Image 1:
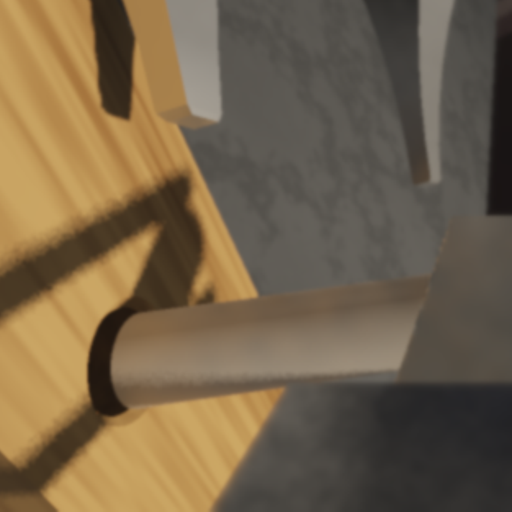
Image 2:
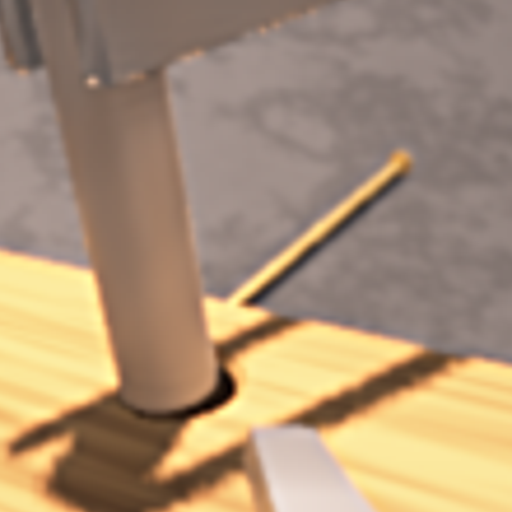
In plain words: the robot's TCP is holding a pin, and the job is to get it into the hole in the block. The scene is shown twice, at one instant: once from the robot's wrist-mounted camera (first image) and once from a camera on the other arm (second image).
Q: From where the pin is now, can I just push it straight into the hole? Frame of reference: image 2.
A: Not yet. Shift the pin 1.5 mm right. Then push it straight in.
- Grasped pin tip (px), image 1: (140,359)
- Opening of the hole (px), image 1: (130,359)
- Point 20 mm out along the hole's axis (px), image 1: (289,340)
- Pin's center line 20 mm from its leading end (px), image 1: (298,337)
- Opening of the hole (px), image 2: (180,383)
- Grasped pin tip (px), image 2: (167,381)
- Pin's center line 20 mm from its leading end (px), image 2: (137,231)
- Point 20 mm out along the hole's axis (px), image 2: (157,229)
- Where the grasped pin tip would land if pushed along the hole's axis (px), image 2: (167,384)
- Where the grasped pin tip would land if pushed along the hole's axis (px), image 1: (137,360)
